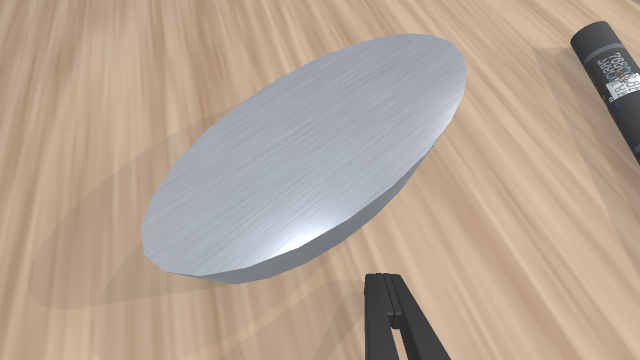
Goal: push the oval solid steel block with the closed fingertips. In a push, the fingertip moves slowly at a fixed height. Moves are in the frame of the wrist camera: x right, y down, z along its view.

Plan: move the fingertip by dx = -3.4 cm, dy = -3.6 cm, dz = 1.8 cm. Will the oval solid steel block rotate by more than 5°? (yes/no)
yes
